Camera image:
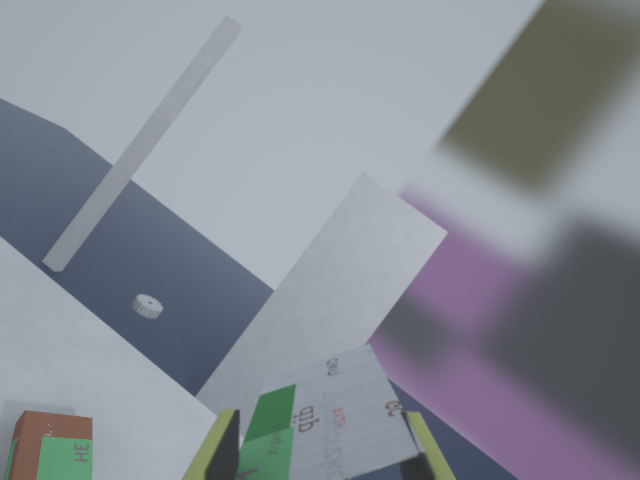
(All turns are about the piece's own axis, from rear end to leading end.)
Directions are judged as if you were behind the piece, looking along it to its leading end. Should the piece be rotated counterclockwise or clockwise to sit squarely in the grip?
clockwise
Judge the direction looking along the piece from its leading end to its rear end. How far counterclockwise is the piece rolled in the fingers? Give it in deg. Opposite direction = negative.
-19
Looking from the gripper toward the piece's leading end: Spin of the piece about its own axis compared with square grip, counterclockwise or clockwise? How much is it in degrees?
19° counterclockwise
